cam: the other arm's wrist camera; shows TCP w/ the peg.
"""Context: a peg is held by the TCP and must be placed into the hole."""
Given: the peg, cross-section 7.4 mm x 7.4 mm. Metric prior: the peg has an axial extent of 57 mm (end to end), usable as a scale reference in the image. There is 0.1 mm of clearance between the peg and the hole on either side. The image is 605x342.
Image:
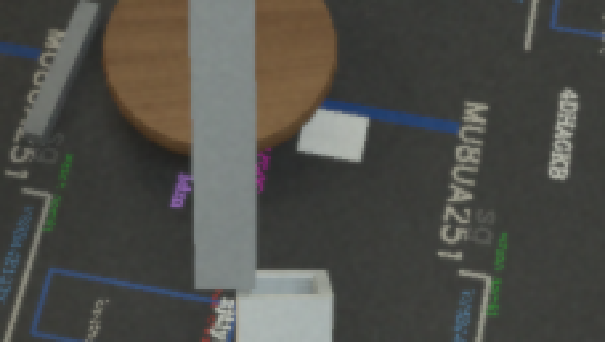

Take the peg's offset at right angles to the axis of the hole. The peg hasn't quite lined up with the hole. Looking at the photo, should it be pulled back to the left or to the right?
It should be pulled back to the right.
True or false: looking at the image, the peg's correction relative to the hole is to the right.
True
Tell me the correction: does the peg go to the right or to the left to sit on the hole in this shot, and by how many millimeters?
To the right, 7.1 millimeters
